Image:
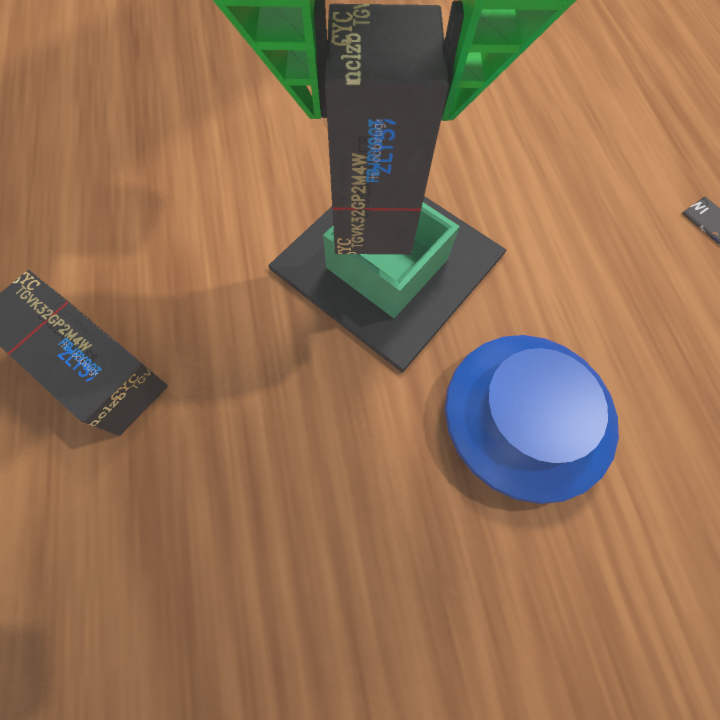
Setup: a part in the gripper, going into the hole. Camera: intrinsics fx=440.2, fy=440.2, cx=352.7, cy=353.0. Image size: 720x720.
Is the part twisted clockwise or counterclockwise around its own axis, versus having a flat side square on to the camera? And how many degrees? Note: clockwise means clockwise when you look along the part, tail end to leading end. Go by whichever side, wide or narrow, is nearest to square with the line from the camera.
4 degrees counterclockwise

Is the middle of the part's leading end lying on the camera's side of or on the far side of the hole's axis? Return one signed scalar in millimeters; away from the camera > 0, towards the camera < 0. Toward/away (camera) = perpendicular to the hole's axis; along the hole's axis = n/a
-9.4

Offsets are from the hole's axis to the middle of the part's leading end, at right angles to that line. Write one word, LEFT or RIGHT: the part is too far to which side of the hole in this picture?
LEFT
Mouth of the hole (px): (391, 230)
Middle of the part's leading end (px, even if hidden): (372, 224)
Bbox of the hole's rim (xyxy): [333, 184, 449, 280]
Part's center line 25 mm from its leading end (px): (376, 168)
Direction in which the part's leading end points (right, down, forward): [-0.01, 0.37, 0.93]
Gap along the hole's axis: 14.8 mm
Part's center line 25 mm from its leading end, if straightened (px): (376, 168)
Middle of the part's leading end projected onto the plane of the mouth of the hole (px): (370, 249)
